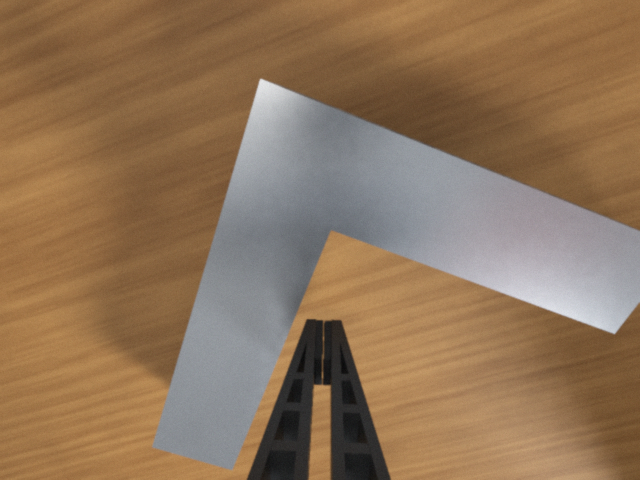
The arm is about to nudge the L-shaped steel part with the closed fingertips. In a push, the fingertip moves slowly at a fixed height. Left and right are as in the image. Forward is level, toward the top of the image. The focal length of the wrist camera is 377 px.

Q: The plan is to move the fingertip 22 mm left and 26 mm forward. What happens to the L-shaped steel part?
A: It slides, and turns clockwise by about 20° (seen from above).
